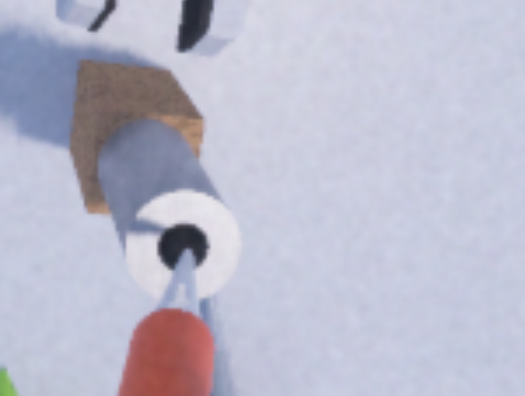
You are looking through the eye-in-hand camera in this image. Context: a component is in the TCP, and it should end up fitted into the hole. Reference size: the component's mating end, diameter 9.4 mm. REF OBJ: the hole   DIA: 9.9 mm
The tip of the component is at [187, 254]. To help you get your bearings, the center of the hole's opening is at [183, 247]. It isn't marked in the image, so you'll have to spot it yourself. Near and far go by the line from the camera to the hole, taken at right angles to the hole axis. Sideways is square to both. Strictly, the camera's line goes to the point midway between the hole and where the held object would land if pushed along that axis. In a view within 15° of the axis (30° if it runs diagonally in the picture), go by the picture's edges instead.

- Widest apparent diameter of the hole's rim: 53 px
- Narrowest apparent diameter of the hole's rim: 49 px
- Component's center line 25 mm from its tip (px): [179, 302]
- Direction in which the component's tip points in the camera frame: [0.06, -0.38, 0.92]
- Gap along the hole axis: 11.5 mm
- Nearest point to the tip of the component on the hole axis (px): [192, 267]
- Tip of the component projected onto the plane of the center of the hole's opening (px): [178, 235]
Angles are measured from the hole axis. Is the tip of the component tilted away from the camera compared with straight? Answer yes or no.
yes
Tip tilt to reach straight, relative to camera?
5° toward the camera.
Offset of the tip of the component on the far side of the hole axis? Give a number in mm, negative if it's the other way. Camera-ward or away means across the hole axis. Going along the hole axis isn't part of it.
-2.6
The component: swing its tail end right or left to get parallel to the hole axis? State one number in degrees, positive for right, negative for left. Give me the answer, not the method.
10
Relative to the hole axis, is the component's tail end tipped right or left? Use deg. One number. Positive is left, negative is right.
10
